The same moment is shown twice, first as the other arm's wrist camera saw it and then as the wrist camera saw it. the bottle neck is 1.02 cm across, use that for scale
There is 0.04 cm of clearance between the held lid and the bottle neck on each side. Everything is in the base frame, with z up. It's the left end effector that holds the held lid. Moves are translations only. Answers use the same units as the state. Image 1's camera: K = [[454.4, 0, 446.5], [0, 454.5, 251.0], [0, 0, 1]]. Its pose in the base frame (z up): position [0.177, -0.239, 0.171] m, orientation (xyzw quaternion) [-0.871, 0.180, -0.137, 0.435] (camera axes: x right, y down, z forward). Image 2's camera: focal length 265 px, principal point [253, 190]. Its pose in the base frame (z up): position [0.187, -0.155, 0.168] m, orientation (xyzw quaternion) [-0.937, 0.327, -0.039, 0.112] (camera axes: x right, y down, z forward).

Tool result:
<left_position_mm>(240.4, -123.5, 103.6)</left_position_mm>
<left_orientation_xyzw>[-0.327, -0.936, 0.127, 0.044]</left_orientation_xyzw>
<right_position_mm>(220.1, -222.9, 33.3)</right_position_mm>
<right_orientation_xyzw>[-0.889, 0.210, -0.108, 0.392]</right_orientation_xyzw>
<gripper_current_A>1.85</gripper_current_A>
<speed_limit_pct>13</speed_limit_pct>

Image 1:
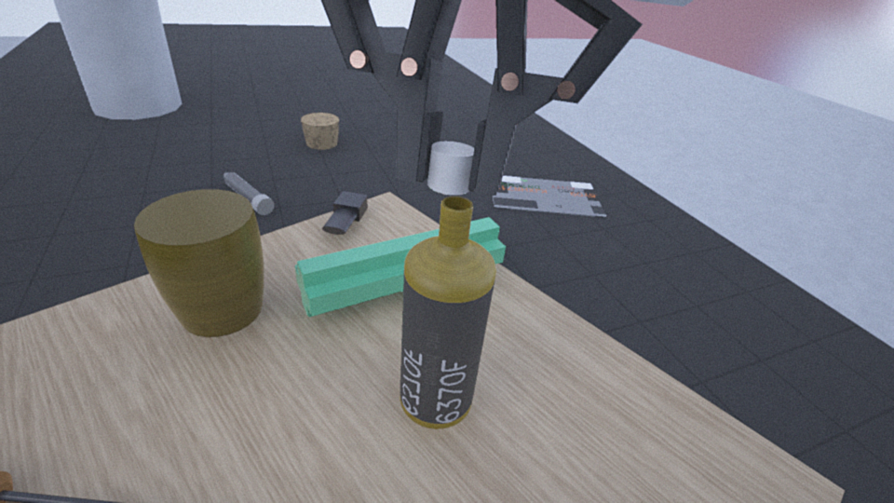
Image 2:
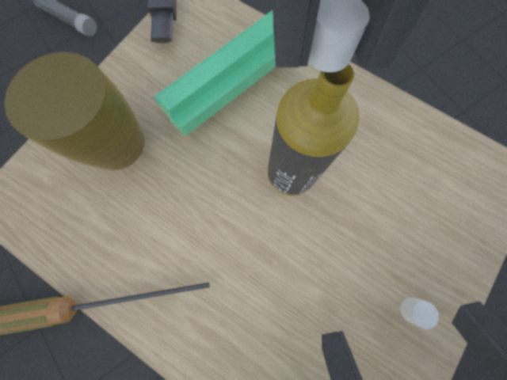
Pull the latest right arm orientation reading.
[-0.889, 0.210, -0.108, 0.392]
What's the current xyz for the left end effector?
(240.4, -123.5, 103.6)
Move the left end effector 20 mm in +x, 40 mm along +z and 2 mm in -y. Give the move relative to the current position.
(20.0, -2.0, 40.0)
